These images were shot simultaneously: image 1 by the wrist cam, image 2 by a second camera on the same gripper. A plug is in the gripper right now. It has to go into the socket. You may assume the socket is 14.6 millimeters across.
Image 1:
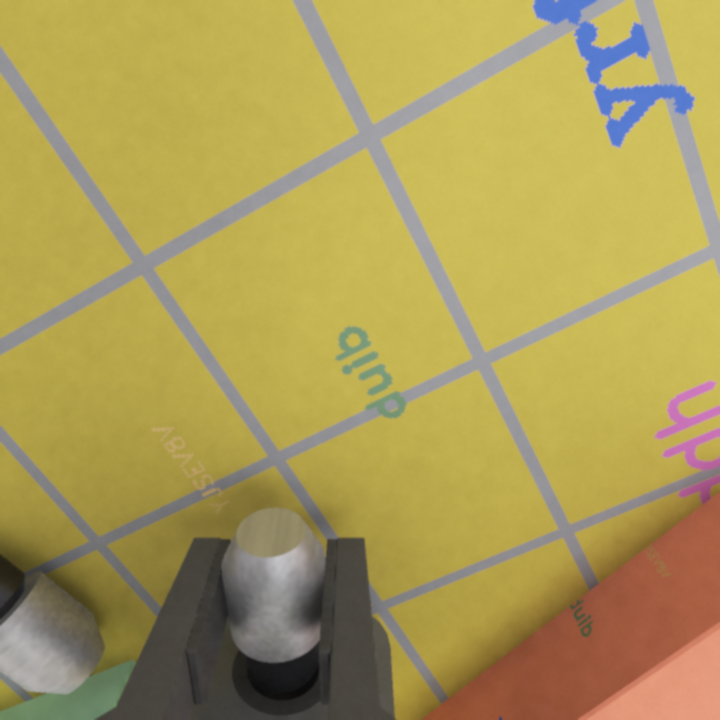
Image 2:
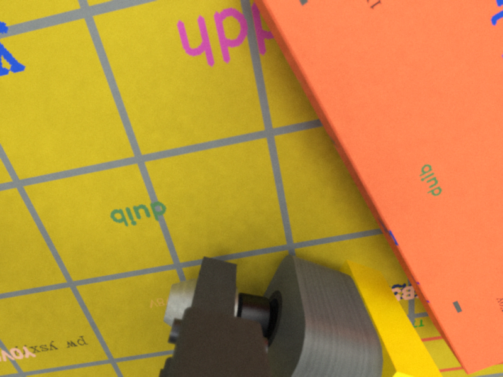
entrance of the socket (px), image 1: [283, 667]
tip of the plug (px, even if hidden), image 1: [283, 665]
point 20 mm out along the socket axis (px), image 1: [287, 592]
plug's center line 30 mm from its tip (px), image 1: [273, 557]
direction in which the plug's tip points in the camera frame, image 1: [0.00, 0.88, 0.47]
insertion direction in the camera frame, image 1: [-0.09, 0.92, 0.39]
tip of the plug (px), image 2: [268, 318]
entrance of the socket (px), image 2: [270, 318]
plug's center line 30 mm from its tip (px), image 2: [185, 305]
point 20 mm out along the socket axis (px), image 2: [218, 302]
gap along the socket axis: 0.7 mm
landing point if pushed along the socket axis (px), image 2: [270, 319]
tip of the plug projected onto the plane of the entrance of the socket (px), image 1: [283, 668]
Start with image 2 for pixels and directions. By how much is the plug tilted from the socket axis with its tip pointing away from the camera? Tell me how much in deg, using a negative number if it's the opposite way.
0.2
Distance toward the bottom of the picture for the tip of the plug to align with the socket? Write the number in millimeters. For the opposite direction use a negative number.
-0.1
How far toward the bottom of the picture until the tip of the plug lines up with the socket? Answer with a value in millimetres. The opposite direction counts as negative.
-0.1
